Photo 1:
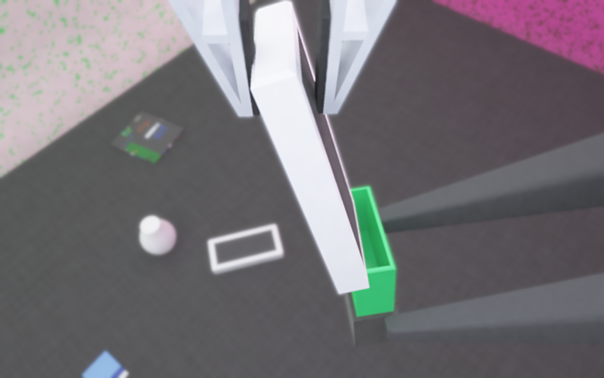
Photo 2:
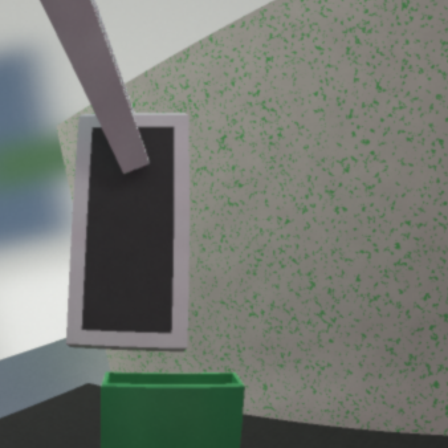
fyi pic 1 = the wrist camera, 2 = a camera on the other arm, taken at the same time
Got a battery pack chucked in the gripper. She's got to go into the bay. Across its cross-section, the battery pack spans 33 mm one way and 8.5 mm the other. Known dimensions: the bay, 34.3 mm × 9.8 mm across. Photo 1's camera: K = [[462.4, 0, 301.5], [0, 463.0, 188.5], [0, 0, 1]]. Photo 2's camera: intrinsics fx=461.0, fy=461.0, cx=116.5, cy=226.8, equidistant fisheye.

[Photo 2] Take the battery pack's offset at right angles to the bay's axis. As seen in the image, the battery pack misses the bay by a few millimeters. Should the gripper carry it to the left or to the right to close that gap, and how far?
To the right, 12.5 mm

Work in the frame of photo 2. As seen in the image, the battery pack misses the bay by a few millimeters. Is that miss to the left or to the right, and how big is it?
To the left, 12.5 mm

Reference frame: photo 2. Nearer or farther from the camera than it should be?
farther

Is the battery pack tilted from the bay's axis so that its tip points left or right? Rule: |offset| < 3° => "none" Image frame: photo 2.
none

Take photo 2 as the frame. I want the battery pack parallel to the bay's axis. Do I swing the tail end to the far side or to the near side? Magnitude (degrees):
Near side, 10°

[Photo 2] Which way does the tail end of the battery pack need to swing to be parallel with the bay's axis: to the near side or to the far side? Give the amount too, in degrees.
Near side, 10°

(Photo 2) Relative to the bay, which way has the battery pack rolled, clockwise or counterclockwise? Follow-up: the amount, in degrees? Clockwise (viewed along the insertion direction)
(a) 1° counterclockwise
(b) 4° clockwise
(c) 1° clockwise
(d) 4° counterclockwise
b

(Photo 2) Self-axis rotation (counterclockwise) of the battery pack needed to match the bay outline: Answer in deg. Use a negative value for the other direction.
4

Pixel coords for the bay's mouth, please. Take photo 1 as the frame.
(363, 226)

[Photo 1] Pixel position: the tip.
(347, 246)

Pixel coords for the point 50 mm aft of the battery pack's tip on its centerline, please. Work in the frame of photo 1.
(299, 112)

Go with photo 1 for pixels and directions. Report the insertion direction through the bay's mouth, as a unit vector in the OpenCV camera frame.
[0.11, 0.72, 0.69]

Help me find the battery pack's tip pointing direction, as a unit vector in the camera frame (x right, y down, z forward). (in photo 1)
[0.29, 0.69, 0.66]

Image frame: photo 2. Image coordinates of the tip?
(127, 349)

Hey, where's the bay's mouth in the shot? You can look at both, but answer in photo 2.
(172, 378)

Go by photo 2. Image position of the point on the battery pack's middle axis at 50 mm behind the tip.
(132, 176)

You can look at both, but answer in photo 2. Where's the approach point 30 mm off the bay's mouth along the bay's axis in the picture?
(175, 266)

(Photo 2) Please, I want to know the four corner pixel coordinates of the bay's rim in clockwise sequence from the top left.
(109, 372), (232, 373), (239, 383), (106, 383)

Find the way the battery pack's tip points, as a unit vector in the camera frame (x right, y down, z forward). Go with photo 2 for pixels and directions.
[-0.04, 0.98, -0.20]

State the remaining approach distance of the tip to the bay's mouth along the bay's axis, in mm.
6.3 mm

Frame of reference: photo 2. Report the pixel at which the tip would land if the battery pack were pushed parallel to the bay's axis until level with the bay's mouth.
(126, 370)

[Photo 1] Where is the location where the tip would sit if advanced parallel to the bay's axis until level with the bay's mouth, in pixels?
(348, 259)

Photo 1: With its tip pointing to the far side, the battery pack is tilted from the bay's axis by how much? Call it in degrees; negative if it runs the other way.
1
